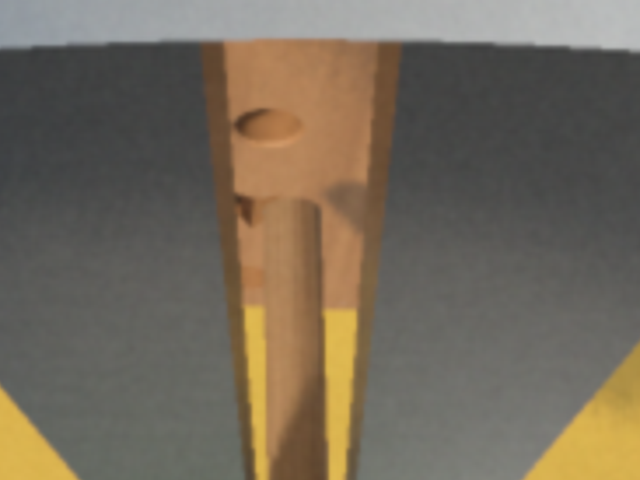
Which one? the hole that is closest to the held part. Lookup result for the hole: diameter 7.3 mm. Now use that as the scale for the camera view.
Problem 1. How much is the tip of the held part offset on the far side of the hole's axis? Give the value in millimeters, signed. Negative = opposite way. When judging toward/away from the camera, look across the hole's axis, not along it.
1.0

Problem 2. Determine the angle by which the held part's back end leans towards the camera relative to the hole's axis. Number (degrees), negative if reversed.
0
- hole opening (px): (267, 128)
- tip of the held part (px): (292, 211)
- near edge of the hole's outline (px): (267, 111)
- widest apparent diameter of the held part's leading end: 58 px
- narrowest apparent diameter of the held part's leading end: 28 px
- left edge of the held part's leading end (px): (263, 212)
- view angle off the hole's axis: 57°
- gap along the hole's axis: 10.1 mm
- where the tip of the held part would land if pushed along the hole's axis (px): (292, 133)
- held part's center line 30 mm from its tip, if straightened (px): (291, 470)
